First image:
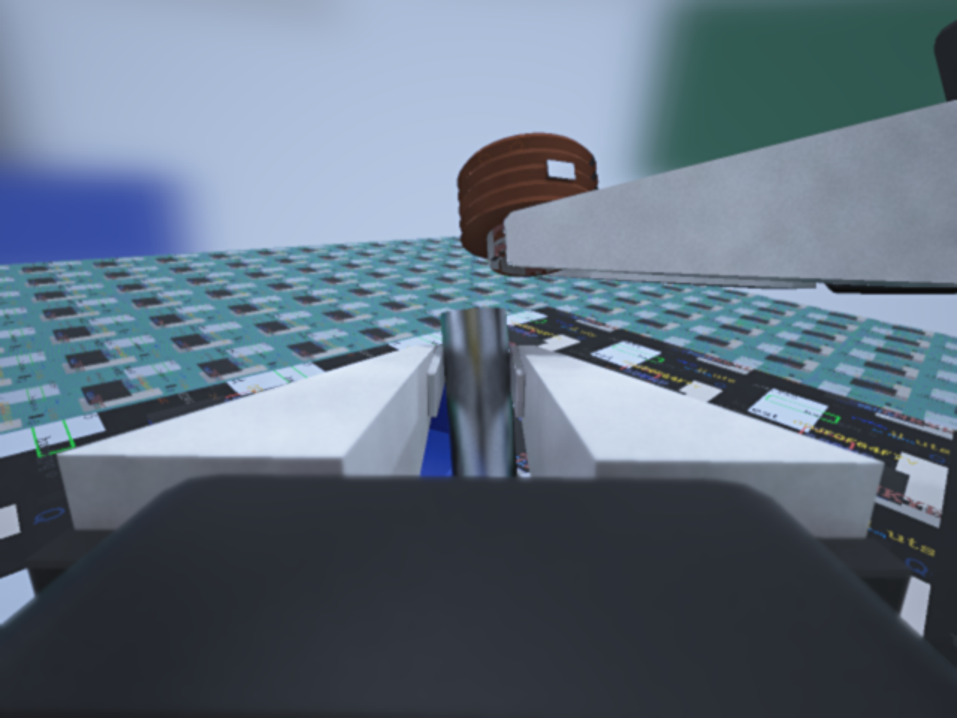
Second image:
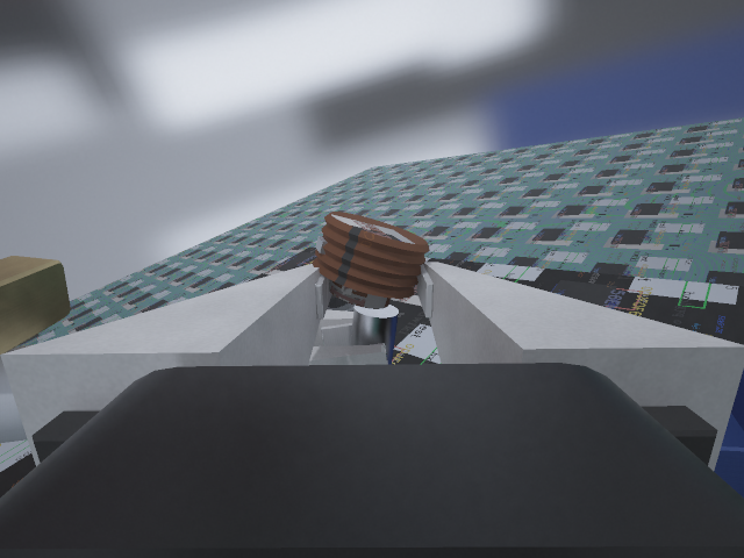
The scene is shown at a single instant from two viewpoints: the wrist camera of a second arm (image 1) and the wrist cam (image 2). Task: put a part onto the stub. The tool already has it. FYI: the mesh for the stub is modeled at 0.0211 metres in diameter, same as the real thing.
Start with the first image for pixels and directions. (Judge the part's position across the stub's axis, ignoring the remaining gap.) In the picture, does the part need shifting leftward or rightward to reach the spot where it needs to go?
It needs shifting leftward.
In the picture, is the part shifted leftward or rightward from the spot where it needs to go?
It's shifted rightward.
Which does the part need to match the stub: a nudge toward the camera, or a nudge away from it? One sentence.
It needs a nudge away from the camera.
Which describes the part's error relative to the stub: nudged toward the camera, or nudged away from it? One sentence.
It's nudged toward the camera.
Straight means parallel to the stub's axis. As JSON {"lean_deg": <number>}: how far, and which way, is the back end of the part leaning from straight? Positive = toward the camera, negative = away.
{"lean_deg": -11}
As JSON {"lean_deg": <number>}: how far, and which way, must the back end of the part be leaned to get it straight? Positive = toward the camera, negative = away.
{"lean_deg": 11}
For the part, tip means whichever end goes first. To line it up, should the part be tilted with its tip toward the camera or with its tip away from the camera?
Tilt it 11° with its tip away from the camera.
